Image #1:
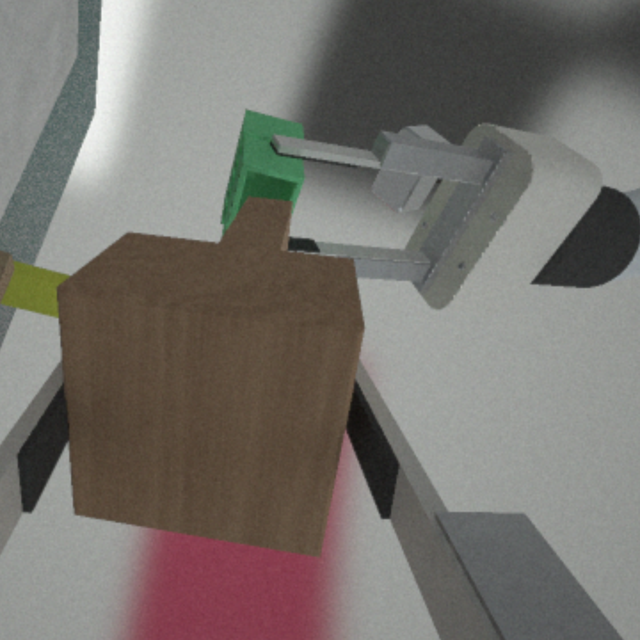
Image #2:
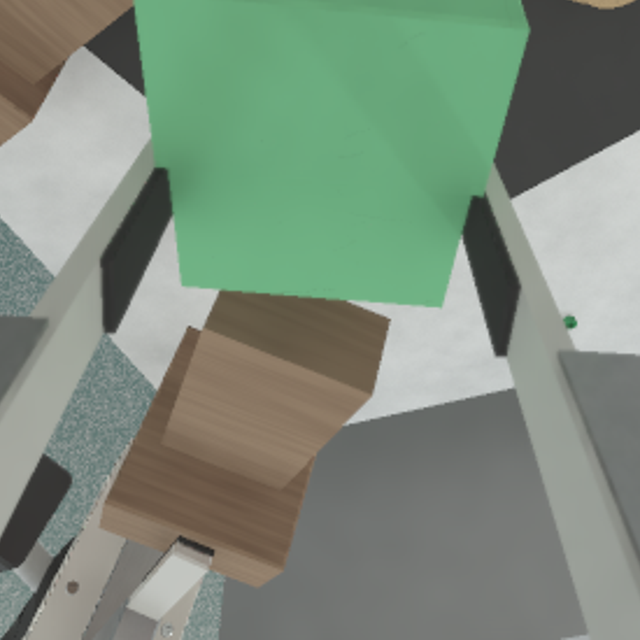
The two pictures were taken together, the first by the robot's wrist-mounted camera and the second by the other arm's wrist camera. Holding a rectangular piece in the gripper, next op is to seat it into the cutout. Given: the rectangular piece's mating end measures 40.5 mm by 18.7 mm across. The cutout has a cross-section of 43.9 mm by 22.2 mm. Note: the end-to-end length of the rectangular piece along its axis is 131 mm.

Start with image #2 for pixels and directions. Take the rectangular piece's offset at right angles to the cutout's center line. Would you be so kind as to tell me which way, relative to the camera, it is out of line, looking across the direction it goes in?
Toward the camera
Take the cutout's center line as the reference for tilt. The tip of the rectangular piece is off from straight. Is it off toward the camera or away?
toward
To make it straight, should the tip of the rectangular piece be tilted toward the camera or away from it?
The tip should be tilted 10° away from the camera.
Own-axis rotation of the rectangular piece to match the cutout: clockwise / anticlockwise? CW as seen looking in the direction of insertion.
clockwise
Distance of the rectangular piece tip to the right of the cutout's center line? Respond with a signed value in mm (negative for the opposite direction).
-2.7
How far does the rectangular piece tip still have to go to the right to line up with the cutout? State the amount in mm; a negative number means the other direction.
2.7
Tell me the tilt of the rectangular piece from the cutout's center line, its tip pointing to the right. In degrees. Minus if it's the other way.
13
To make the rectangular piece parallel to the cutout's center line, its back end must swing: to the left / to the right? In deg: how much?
13° right
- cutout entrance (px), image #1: [259, 219]
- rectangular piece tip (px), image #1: [266, 245]
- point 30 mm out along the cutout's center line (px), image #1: [258, 254]
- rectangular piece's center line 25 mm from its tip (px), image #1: [259, 264]
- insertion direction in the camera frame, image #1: [0.03, -0.63, 0.78]
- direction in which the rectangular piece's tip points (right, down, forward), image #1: [0.13, -0.39, 0.91]
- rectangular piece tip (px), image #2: [301, 323]
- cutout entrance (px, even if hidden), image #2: [319, 240]
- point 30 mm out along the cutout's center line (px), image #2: [312, 324]
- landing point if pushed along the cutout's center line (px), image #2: [306, 250]
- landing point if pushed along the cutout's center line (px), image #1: [266, 215]
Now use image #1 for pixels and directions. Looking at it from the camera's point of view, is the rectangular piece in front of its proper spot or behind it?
front
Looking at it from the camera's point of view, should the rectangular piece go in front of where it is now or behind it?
behind
